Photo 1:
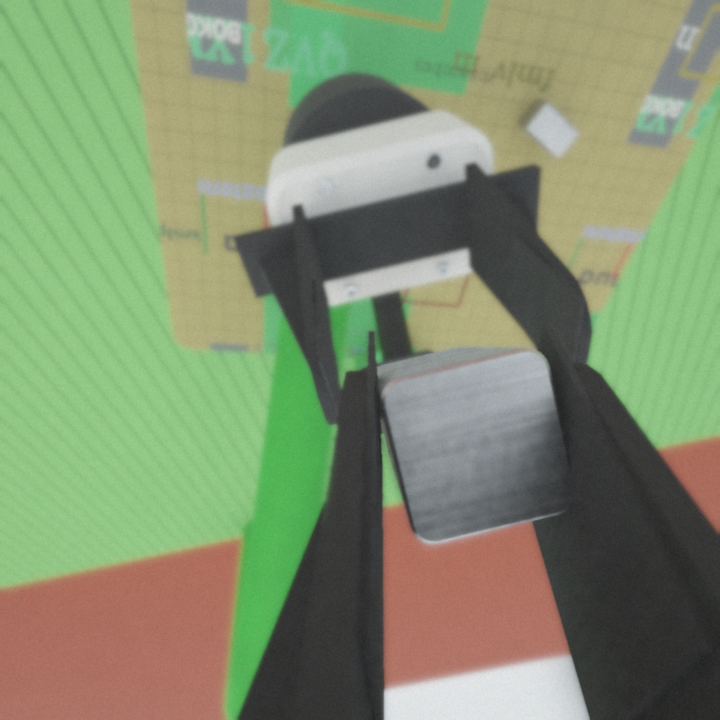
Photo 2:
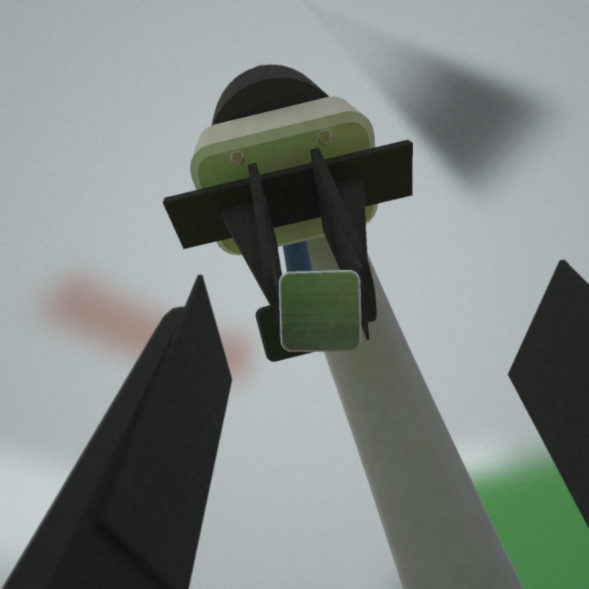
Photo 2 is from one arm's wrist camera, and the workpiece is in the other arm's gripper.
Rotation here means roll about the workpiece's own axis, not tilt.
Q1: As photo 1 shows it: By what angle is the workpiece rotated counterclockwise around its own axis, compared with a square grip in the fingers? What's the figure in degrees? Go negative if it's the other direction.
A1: 11.4
